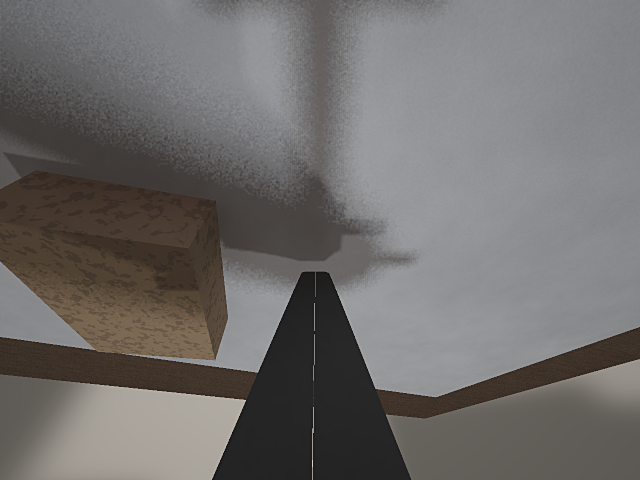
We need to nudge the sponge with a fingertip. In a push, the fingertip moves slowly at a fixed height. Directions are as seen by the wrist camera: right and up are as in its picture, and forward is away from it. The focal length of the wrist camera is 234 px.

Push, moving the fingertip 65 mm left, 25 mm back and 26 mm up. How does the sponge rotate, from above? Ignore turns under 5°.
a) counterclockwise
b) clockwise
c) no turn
a

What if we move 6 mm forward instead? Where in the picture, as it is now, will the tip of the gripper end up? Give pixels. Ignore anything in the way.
(315, 273)

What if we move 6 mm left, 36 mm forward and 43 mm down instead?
(307, 332)
